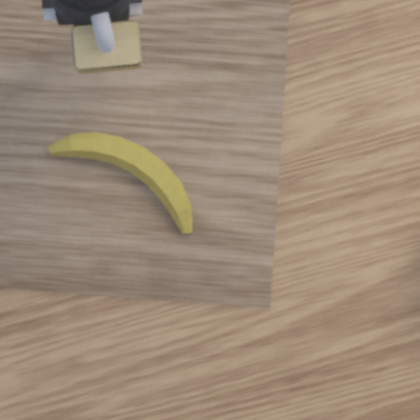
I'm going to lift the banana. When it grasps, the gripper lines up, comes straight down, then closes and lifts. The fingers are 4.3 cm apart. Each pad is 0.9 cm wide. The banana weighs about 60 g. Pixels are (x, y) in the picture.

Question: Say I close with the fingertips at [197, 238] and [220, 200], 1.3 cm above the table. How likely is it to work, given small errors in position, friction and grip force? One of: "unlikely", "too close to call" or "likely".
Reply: unlikely
